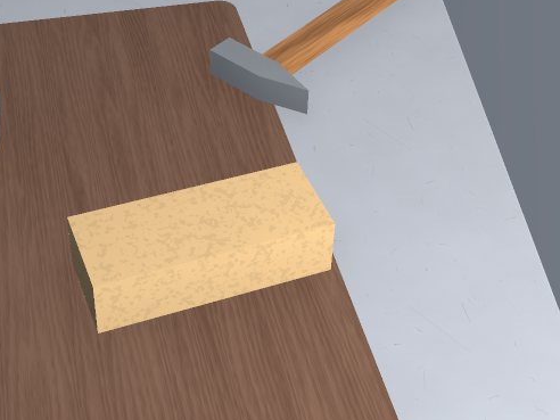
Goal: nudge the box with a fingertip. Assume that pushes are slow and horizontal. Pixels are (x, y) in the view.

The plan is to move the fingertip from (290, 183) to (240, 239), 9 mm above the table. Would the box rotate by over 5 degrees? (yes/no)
yes
